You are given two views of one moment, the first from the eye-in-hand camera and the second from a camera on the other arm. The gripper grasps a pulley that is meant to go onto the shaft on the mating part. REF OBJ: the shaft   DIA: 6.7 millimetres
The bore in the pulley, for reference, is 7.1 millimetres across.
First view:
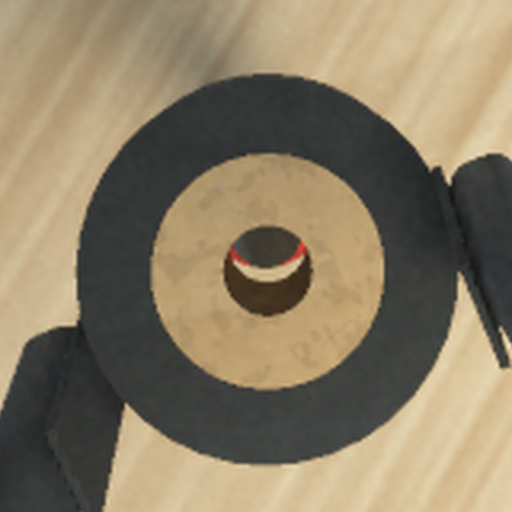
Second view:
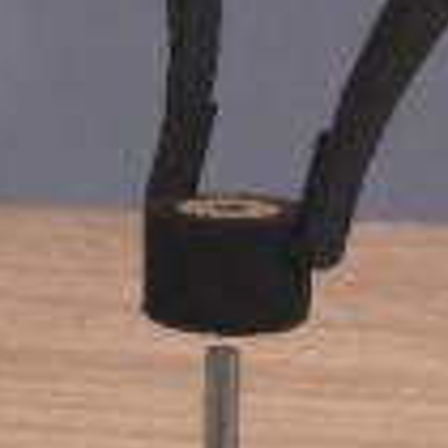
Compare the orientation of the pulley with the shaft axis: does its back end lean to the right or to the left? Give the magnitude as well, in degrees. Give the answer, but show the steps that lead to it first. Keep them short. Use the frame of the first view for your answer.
Leading end at [267, 241]
10 mm back along its center line: [267, 255]
If it were straight, that would be at [268, 255]
The difference has a component of 0.4 px to the left
At about 11.93 px/mm, that's 0.4 / 11.93 = 0.0 mm
Its back end leans asin(0.0 / 10) = 0° that way
Answer: 0°

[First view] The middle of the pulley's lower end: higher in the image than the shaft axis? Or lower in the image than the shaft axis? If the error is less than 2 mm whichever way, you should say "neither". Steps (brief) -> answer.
Leading end at [267, 241], shaft at [266, 232]
Gap along the axis ≈ 6.7 mm
Pushed straight on, it lands at [267, 233]
Its miss has a component of 0.5 px toward the bottom of the picture
Scale that way ≈ 10.82 px/mm
Offset = 0.5 / 10.82 = 0.0 mm
Answer: neither
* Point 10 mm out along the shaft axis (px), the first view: [266, 245]
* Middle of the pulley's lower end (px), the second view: [224, 314]
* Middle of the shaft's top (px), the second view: [223, 350]
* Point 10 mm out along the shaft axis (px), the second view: [225, 297]
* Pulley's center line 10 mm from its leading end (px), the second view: [226, 260]
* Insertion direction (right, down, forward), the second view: [0.00, 0.97, 0.24]
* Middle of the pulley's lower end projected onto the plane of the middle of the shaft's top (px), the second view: [223, 350]
